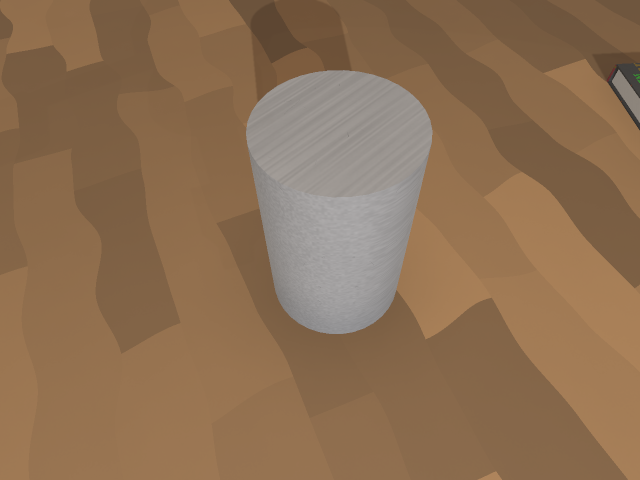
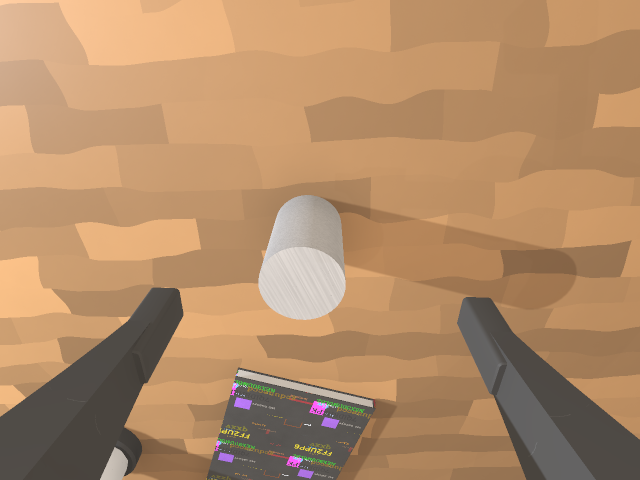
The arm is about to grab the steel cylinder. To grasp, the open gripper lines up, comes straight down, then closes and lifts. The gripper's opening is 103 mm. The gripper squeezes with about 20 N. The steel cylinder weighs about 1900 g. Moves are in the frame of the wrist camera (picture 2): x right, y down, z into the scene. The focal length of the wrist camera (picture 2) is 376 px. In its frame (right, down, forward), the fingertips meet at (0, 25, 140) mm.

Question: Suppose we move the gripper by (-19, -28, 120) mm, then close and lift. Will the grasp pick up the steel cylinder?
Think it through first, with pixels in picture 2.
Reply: Open fingertips: (218, 233) and (367, 237)
Their height above the table: 68 mm
Way in: clear.
The fingers overlap it by 24 mm from their tips.
They meet a corner or a slope.
That's too steep for friction to hold.
Answer: No

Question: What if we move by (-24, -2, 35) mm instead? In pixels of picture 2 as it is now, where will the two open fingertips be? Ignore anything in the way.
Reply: (158, 285) and (379, 291)

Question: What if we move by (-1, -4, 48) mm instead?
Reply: (215, 279) and (422, 285)

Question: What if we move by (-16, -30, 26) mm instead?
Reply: (166, 223) and (400, 230)

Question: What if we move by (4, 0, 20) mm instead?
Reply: (208, 295) and (451, 302)

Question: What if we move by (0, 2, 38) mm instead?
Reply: (212, 292) and (430, 299)

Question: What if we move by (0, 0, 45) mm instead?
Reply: (215, 287) and (425, 293)

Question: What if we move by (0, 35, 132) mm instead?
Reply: (249, 320) and (391, 324)
